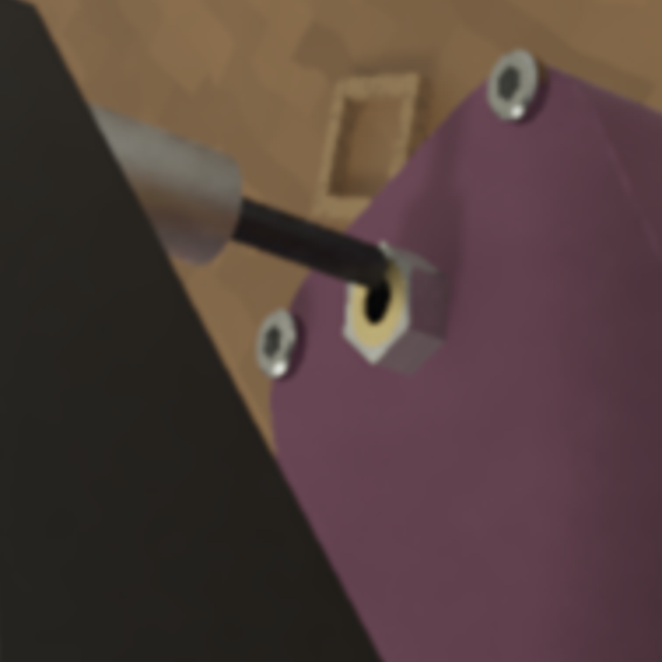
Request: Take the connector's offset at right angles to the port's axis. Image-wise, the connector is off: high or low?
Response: High
